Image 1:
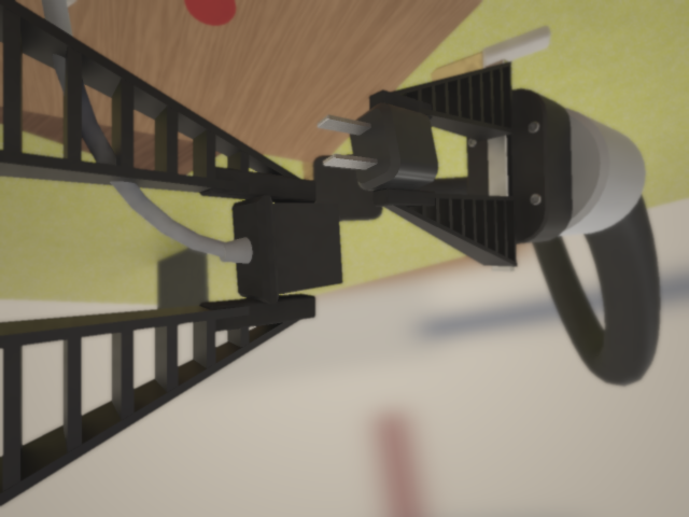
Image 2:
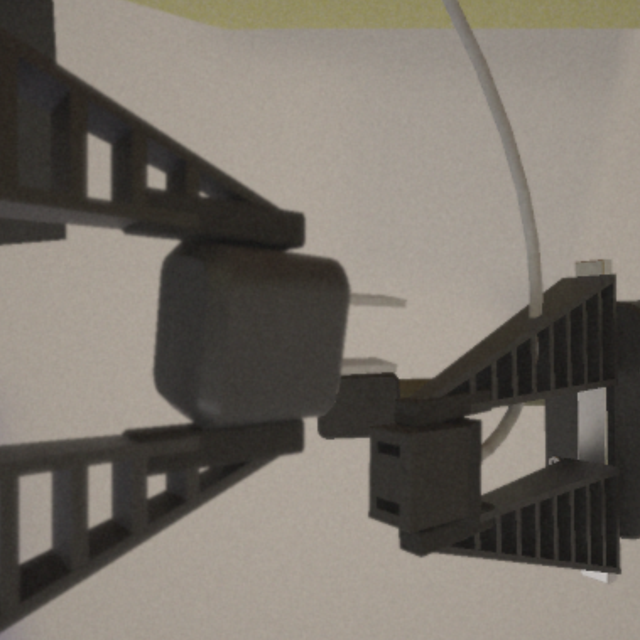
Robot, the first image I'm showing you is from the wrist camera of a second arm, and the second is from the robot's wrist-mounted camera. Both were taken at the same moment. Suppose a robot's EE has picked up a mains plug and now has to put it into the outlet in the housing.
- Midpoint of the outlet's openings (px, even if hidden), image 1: (326, 243)
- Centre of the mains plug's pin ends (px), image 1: (325, 140)
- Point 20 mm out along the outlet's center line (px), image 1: (377, 239)
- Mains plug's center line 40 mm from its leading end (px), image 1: (408, 153)
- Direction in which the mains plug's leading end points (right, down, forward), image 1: [-0.77, 0.06, -0.64]
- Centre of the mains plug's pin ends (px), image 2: (391, 333)
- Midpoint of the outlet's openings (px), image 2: (388, 477)
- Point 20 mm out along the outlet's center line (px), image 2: (315, 491)
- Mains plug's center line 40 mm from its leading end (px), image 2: (203, 332)
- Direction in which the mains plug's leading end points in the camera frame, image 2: [0.77, -0.01, 0.64]
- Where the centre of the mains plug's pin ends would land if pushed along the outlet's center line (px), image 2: (425, 334)
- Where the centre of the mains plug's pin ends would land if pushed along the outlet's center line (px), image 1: (298, 136)
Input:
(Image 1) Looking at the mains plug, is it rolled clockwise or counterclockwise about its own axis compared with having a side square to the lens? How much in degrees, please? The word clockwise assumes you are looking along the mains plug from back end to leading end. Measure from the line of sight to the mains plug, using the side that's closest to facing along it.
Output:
Clockwise, 28.5°
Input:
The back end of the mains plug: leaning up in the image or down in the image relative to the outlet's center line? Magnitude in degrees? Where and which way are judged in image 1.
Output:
Down, 0.9°
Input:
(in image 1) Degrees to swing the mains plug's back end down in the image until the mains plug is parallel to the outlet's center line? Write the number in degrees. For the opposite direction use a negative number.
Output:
-0.9
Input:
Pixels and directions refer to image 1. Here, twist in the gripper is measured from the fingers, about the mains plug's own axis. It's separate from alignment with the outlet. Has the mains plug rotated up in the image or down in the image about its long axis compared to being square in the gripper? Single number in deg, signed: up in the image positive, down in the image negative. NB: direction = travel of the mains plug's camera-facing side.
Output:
10.8
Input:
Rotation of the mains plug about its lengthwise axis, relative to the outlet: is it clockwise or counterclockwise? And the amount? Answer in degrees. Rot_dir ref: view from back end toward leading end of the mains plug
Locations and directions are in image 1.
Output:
Clockwise, 10.8°
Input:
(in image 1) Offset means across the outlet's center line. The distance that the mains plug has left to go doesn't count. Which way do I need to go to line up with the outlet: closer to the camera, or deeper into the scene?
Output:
Closer to the camera.
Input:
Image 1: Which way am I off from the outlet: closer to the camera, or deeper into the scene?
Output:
Deeper into the scene.
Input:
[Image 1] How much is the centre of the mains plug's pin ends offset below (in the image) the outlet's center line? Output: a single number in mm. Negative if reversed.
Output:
-30.2
